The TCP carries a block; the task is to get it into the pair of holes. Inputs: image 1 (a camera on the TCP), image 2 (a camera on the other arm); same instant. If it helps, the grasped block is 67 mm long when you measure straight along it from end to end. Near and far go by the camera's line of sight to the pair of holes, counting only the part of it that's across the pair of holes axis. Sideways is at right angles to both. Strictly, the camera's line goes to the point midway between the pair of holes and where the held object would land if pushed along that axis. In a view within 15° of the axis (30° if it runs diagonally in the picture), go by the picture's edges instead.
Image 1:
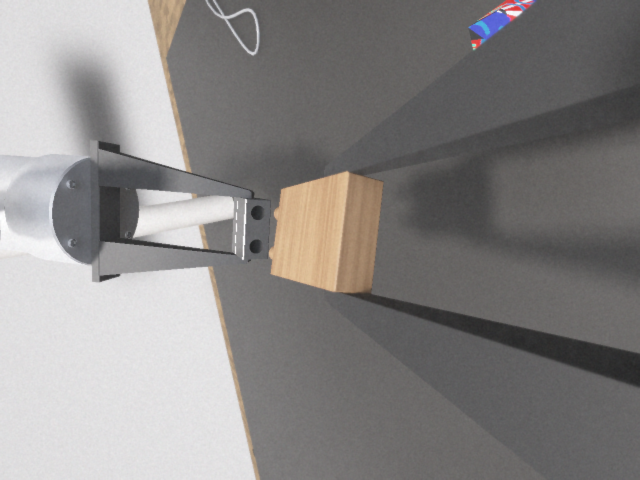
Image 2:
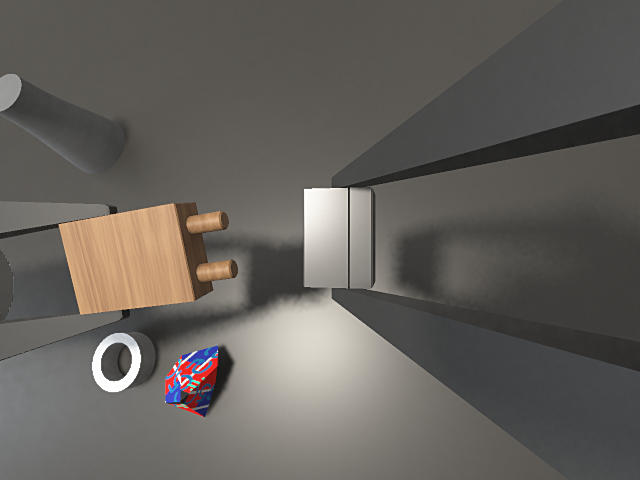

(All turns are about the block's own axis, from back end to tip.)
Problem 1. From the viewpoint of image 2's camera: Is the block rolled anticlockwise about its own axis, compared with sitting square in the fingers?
yes
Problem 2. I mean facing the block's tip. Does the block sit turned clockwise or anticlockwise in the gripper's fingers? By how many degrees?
anticlockwise, 7°
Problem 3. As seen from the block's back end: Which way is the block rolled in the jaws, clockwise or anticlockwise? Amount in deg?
clockwise, 7°
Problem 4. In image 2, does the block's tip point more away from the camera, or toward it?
toward
